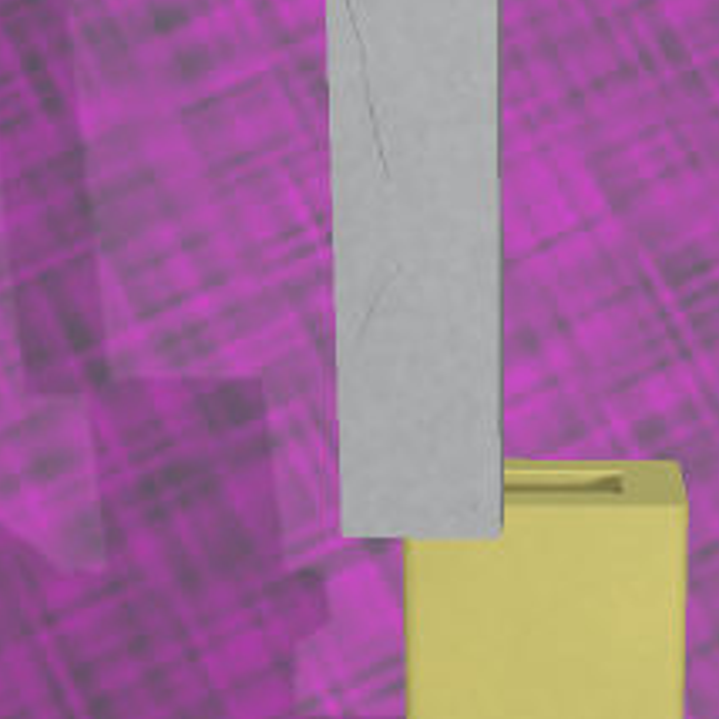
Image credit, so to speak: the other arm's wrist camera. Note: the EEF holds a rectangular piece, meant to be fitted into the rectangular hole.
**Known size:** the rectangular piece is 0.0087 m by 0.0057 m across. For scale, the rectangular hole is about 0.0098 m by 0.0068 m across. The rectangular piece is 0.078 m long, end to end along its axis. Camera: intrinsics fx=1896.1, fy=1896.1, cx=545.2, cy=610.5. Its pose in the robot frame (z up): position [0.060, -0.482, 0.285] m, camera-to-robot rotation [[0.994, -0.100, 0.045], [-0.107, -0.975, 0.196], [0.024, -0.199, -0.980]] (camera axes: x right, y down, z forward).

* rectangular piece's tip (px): (425, 526)
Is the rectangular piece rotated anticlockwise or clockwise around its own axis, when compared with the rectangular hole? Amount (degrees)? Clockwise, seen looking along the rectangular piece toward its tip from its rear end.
0°
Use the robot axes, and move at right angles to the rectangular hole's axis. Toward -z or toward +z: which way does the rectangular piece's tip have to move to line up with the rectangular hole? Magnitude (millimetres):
-z, 17.2 mm
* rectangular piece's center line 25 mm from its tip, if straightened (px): (417, 61)
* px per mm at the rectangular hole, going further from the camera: 3.1
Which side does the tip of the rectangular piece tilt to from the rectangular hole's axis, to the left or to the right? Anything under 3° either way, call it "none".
none
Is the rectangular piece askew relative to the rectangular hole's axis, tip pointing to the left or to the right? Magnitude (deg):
0°
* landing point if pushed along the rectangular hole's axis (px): (425, 551)
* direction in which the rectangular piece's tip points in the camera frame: [0.00, 0.96, 0.27]
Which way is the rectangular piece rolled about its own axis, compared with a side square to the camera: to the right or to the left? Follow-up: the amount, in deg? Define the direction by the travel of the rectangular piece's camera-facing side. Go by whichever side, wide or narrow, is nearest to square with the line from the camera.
left, 5°
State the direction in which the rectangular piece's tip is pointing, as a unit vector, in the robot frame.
[-0.08, -0.88, -0.46]
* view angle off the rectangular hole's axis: 78°
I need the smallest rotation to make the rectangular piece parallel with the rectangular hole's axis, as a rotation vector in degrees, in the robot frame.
[0, 0, 0]
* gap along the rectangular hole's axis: 1.4 mm
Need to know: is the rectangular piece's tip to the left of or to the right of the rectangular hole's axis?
left
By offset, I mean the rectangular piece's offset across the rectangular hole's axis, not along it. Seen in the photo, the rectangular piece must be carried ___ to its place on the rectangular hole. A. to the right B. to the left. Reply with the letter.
A
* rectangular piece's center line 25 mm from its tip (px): (417, 61)
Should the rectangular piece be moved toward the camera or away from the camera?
away from the camera
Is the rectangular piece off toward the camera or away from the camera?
toward the camera
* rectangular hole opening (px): (546, 481)
